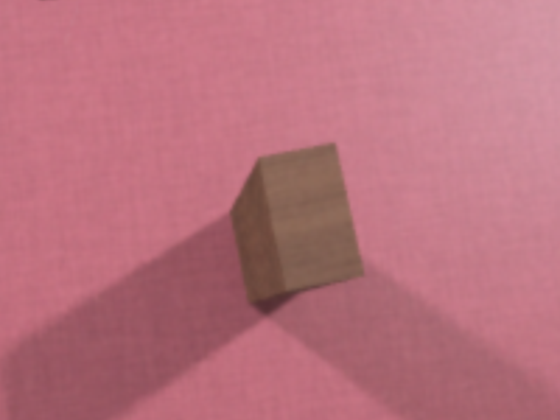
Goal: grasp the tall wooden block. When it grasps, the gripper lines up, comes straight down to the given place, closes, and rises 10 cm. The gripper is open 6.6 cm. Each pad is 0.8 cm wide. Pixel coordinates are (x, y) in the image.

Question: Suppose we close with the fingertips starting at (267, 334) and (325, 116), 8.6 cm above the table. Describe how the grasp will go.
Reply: It's held firmly, and lifts cleanly.
